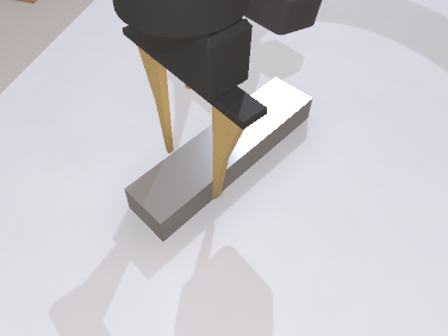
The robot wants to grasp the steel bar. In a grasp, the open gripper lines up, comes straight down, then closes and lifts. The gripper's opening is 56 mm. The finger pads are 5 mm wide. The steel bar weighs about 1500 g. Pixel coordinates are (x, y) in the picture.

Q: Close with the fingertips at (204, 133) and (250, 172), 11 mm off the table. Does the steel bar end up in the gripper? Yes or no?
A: Yes
